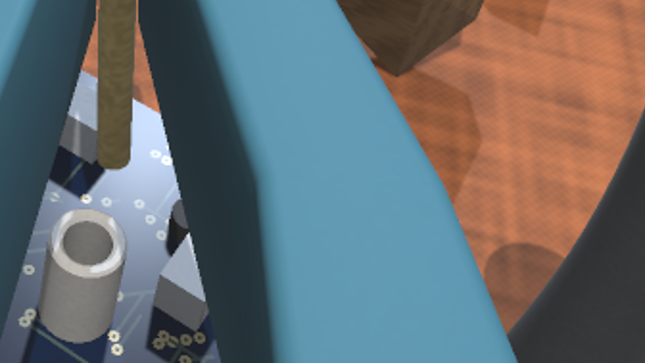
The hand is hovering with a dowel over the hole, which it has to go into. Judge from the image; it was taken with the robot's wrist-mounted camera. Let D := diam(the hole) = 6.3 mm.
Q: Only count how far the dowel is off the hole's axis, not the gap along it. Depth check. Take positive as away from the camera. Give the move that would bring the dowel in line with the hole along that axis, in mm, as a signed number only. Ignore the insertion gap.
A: -12.9
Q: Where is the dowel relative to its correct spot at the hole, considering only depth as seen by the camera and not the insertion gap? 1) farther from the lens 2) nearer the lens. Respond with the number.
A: 1
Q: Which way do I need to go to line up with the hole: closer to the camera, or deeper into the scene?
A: Closer to the camera.
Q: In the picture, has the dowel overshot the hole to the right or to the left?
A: It has overshot to the right.
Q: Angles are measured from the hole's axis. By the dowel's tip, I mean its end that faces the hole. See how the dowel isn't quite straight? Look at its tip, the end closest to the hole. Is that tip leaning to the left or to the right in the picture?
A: Right
